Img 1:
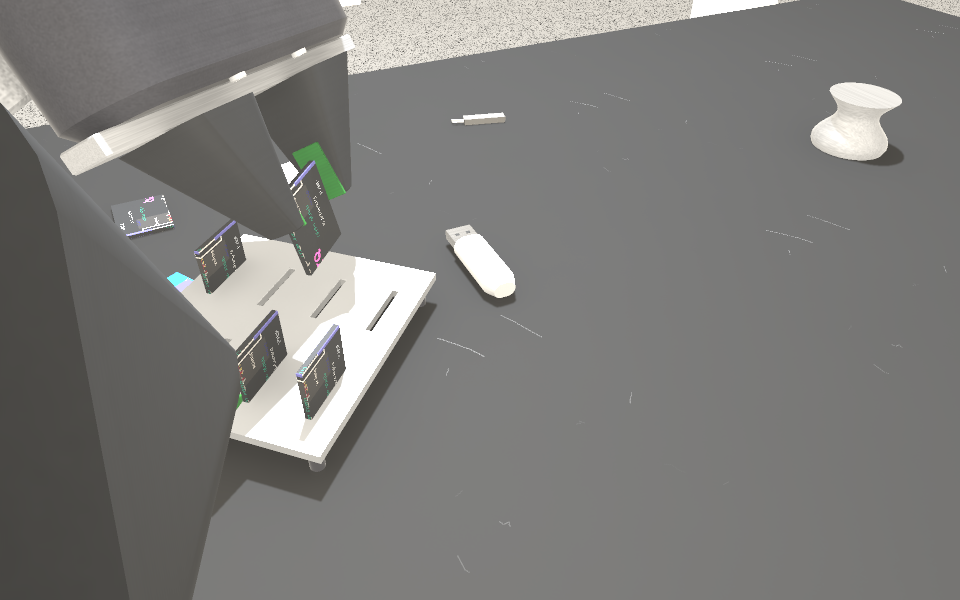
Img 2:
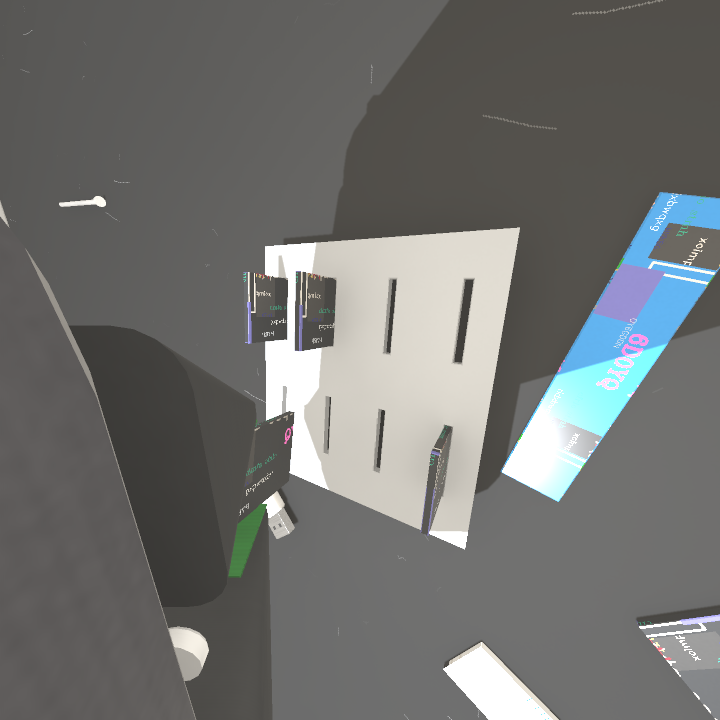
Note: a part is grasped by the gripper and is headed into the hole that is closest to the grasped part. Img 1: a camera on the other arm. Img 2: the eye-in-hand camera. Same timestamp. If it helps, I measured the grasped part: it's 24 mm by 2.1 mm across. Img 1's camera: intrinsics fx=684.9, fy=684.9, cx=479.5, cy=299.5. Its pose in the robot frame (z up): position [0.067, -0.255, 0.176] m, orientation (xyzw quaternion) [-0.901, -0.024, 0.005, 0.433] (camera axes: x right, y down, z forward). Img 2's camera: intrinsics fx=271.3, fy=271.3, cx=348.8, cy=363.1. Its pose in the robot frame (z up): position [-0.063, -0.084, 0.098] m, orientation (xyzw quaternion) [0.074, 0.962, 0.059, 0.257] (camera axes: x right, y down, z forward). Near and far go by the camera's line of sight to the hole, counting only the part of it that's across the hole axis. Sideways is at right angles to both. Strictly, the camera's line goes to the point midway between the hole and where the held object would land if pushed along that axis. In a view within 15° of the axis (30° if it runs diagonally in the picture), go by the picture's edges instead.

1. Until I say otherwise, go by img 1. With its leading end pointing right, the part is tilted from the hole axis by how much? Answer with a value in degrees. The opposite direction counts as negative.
10

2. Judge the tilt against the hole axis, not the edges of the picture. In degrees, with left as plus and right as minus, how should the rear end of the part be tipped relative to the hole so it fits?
-10°

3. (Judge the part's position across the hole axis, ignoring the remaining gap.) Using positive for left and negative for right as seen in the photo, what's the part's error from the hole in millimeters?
-1.1 mm

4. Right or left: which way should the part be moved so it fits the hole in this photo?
left

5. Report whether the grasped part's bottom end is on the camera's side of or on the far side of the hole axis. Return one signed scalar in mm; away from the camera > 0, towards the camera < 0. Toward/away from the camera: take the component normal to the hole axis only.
-0.8

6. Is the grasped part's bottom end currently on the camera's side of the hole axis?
yes
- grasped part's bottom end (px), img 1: [324, 254]
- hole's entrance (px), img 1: [328, 297]
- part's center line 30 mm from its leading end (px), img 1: [296, 184]
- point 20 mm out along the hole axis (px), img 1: [321, 254]
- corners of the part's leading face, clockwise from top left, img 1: [336, 233], [341, 234], [311, 276], [306, 275]
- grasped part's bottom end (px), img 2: [289, 446]
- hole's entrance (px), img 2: [326, 425]
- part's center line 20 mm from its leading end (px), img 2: [247, 472]
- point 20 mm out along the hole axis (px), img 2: [293, 446]
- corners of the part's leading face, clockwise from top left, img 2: [289, 410], [295, 412], [289, 480], [284, 479]
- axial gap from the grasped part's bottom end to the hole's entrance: 20.5 mm
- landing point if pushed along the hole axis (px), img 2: [323, 425]
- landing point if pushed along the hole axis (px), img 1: [331, 298]

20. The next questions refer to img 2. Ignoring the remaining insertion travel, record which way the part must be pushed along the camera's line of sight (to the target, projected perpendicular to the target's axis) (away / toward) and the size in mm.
Toward, 1.0 mm

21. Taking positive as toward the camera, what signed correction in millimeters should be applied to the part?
+1.0 mm
